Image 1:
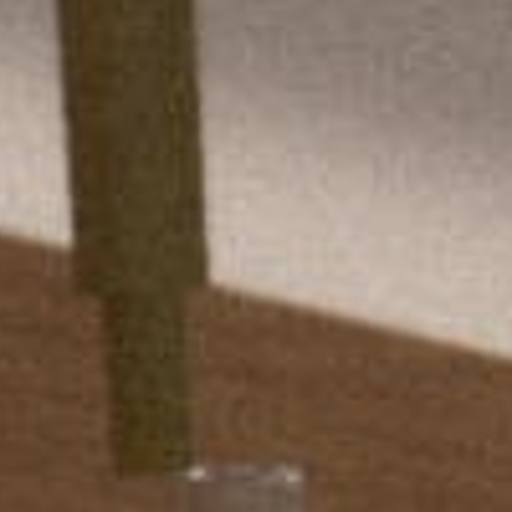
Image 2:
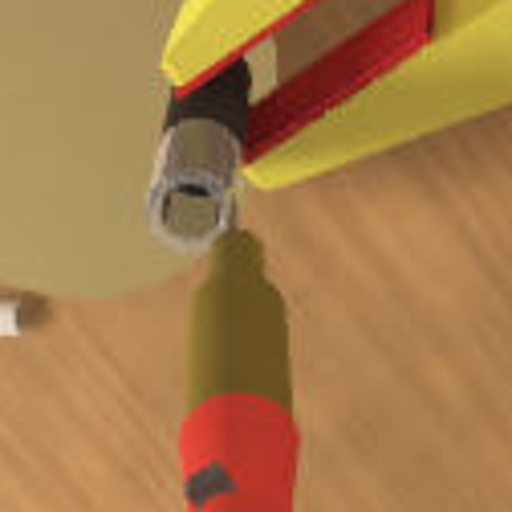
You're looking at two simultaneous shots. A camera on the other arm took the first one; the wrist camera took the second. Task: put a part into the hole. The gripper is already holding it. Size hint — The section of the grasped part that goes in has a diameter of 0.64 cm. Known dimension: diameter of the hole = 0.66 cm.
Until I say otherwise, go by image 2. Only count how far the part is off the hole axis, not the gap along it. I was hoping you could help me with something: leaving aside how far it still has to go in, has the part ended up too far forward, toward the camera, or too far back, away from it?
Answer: back
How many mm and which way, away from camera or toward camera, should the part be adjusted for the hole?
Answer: 3.8 mm toward the camera.
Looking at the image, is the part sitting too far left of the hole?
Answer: No
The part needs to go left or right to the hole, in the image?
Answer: Left
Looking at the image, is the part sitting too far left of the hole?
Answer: No
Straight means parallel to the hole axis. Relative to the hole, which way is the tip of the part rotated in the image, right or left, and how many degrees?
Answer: Left, 3 degrees
